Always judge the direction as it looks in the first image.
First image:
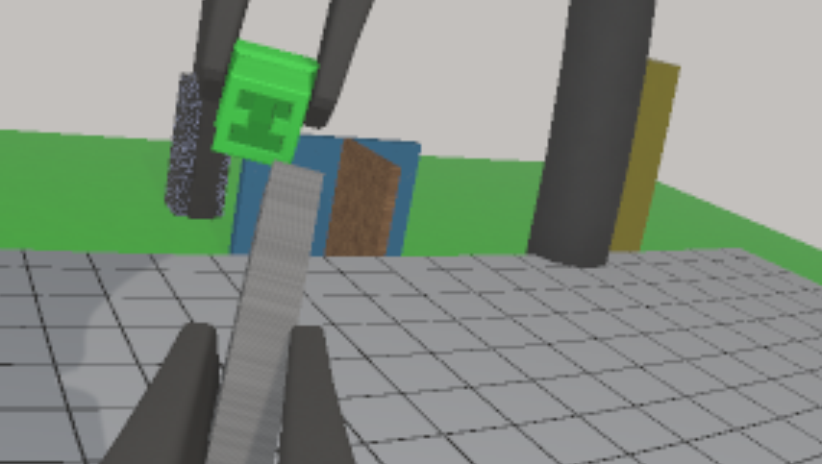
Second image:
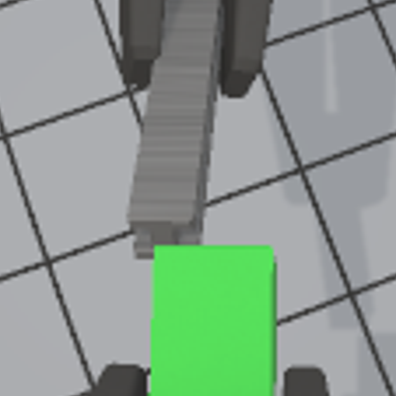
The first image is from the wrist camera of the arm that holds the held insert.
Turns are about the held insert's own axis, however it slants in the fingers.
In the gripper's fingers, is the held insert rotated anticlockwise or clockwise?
Clockwise
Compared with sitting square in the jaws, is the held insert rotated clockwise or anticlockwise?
Clockwise
